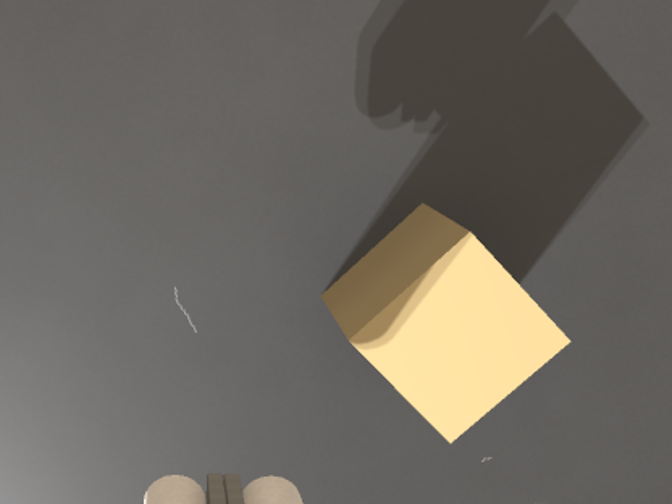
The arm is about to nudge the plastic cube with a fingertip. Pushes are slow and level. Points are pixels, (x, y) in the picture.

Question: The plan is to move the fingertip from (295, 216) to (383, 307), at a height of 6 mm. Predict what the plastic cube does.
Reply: It slides, and turns counterclockwise by about 25° (seen from above).
